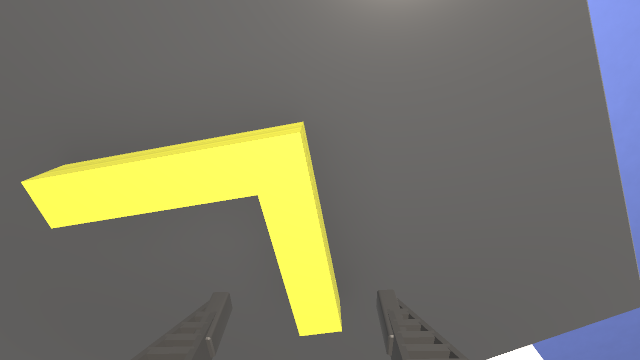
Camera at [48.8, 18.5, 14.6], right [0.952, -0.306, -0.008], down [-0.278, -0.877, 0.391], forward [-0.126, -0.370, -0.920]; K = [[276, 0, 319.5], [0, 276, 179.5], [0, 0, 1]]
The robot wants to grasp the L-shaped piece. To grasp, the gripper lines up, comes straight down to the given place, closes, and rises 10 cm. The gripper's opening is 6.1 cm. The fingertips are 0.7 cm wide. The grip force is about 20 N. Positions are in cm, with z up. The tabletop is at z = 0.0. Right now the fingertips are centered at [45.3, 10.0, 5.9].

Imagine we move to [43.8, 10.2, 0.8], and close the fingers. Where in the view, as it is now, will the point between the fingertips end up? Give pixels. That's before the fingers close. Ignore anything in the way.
[284, 234]

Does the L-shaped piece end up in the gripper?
Yes

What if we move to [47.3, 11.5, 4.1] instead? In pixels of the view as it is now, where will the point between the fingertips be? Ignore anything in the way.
[336, 233]

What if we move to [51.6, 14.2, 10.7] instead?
[553, 264]

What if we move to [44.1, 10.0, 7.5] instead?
[272, 339]

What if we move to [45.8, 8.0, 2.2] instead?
[328, 271]

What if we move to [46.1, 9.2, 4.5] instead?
[327, 284]

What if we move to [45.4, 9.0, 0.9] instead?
[316, 245]

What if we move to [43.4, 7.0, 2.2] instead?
[293, 292]
